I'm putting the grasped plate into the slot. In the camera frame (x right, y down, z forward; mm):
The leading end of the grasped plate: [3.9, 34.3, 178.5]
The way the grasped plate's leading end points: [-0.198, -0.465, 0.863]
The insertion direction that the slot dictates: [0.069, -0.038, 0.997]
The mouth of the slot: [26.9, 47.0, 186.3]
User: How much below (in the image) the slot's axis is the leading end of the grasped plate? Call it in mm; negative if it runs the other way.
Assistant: -13.0

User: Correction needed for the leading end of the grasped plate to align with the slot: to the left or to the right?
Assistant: right

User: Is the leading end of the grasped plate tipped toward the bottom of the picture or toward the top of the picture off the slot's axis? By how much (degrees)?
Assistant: up, 26°

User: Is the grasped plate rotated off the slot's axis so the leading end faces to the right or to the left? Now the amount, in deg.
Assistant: left, 15°
